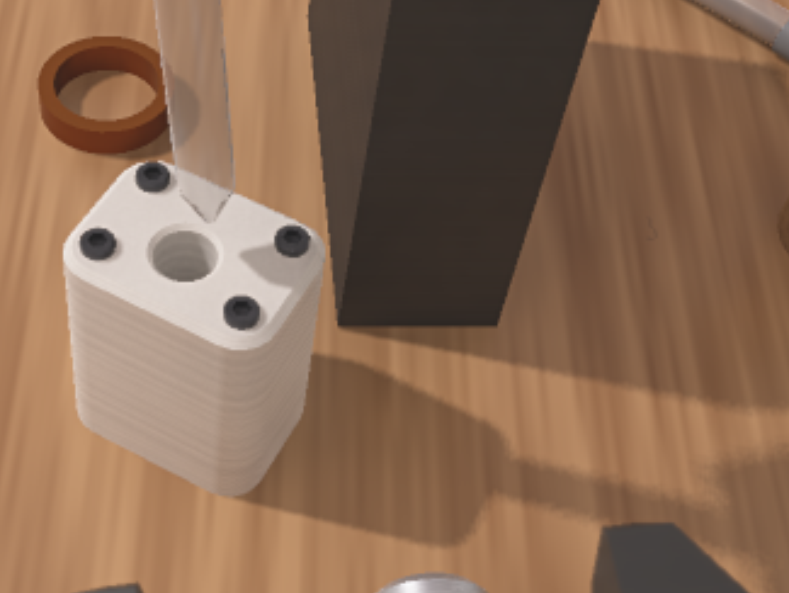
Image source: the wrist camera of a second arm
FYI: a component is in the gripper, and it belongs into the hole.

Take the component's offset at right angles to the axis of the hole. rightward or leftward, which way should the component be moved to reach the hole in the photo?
leftward

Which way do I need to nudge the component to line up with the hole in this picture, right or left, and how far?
Left, 3 mm

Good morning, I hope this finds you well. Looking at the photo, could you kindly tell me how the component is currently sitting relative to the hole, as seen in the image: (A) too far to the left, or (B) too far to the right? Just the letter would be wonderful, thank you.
B

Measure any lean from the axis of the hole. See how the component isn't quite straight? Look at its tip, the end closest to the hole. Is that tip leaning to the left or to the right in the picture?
Right

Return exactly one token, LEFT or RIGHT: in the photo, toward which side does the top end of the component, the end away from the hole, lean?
LEFT

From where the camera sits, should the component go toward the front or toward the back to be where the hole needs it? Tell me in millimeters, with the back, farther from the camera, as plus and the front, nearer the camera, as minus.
-1 mm

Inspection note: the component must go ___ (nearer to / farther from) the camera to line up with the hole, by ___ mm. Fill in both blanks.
Nearer to, 1 mm
